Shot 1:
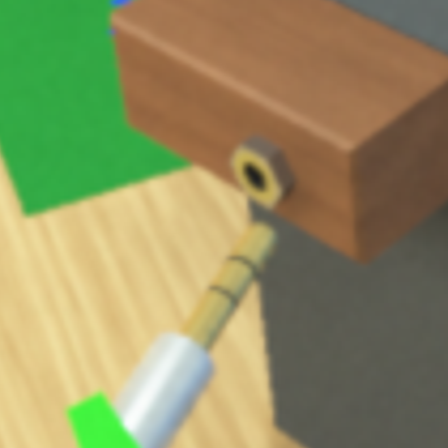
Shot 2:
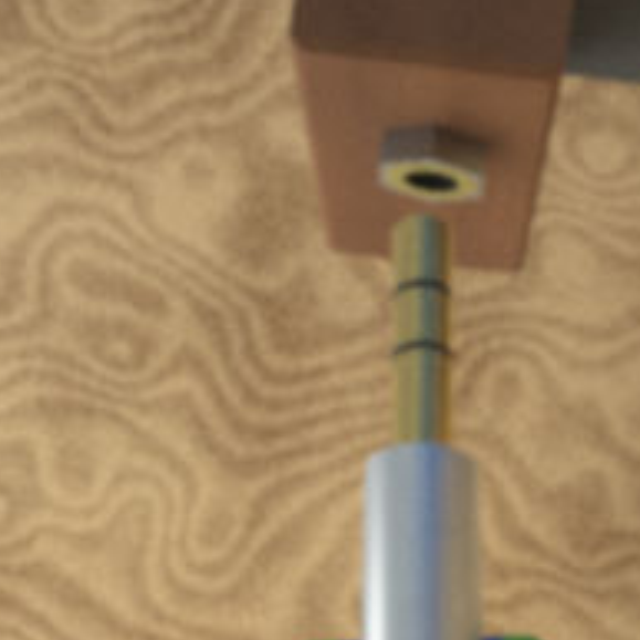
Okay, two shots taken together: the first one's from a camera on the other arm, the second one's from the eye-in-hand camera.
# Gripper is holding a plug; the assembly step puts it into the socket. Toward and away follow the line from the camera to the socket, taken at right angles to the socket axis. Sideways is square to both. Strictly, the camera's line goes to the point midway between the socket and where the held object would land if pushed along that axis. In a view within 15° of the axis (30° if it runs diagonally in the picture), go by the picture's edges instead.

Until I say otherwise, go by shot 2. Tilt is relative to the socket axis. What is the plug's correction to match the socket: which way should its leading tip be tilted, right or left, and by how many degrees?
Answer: Right, 5.8 degrees
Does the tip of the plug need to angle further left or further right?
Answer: Further right
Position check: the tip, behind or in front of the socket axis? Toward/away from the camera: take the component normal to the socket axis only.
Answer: in front
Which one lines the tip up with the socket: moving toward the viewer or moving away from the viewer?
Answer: away
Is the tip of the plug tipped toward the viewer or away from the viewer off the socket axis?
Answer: away
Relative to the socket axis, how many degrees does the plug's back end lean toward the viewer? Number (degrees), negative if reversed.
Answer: 17.5
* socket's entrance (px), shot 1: [255, 177]
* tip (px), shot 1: [264, 232]
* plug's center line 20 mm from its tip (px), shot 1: [212, 313]
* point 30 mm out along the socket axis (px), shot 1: [137, 261]
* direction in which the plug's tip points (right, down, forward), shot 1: [0.43, -0.58, 0.69]
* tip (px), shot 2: [422, 226]
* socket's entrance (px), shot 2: [431, 181]
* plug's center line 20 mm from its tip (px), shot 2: [422, 385]
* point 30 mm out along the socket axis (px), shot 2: [400, 430]
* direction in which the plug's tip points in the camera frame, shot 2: [-0.01, -0.91, 0.41]
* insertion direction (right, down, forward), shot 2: [0.11, -0.99, 0.13]
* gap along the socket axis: 9.7 mm
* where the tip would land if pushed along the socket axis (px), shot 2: [433, 141]
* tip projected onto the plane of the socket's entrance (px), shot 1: [301, 204]
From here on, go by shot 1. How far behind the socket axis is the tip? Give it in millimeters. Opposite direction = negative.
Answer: -8.0
